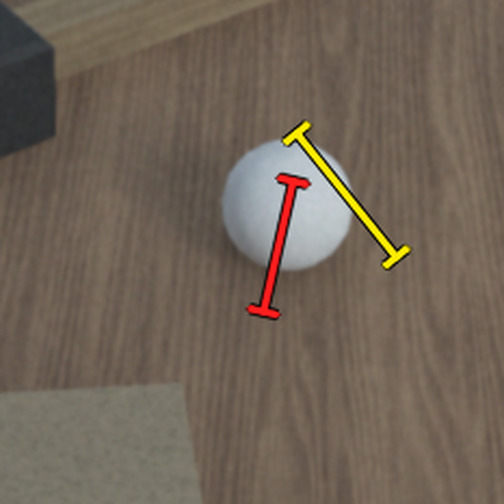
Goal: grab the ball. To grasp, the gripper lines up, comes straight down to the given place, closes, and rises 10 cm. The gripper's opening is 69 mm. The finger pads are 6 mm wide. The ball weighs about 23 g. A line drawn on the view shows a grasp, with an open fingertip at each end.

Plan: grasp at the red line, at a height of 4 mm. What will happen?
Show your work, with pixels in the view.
Open fingertips: (263, 311) and (293, 181)
Way in: clear.
The fingers overlap it by 38 mm from their tips.
Width at the pads: 41 mm
Once gripped, the pads press on it head-on.
Weight: about 23 g
Center of mass: (286, 205), 2 mm horizontally from the middle of where it's gripped
The pads can hold that.
Answer: It's held firmly, and lifts cleanly.
